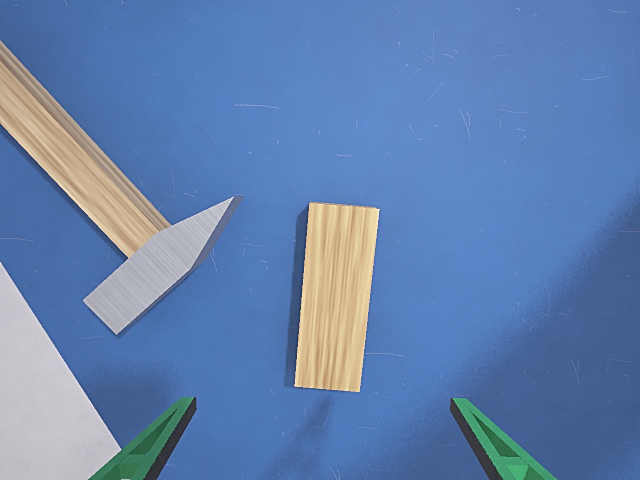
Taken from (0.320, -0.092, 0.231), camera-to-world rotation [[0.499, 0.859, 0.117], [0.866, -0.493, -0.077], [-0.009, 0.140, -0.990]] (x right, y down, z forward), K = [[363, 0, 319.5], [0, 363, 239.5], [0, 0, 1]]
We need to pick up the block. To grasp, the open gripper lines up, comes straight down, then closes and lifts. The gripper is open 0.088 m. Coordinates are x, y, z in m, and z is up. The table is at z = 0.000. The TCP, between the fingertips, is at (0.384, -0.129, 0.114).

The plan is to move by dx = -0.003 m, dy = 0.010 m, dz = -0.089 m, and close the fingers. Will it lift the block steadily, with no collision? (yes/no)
no

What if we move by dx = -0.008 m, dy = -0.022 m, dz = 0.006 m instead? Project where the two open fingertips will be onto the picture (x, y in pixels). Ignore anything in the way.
(122, 425) and (386, 427)
